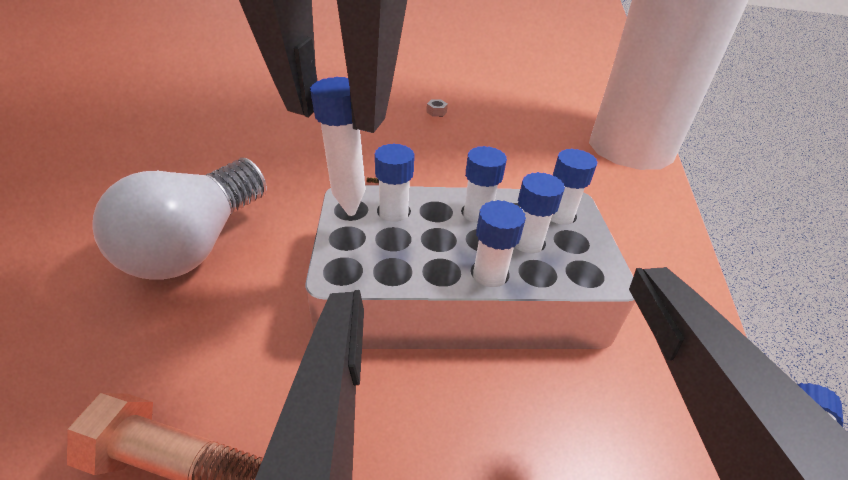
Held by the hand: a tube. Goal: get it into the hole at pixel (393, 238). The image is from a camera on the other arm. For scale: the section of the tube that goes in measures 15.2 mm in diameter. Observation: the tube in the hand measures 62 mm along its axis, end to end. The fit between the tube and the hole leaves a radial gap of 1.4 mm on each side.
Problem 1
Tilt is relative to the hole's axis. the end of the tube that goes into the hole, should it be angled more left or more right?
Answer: left
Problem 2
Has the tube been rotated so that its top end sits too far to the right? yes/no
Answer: no
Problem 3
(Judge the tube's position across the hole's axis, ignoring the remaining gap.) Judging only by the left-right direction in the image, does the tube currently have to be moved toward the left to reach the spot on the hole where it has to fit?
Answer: No
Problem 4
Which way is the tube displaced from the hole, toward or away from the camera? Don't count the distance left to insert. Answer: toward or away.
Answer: away
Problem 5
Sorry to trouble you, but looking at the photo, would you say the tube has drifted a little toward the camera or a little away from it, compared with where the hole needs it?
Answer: away
